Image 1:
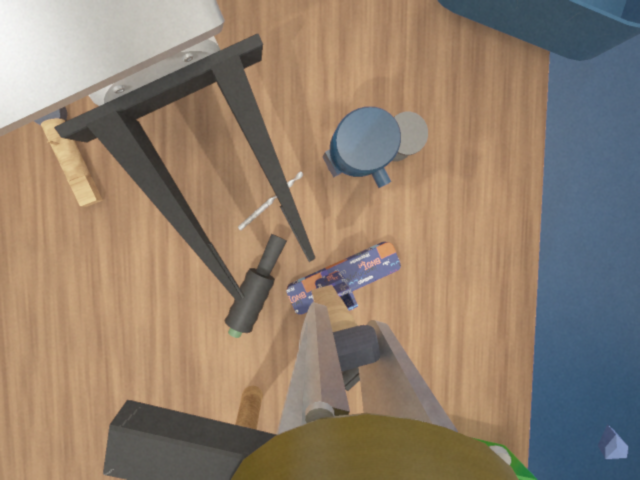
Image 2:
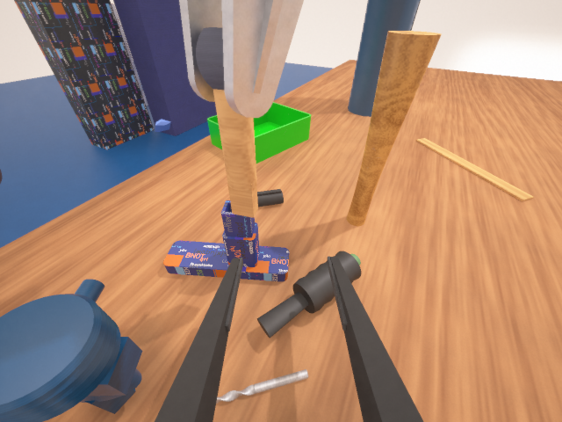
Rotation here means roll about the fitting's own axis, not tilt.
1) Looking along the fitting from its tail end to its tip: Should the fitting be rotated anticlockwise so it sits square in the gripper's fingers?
no
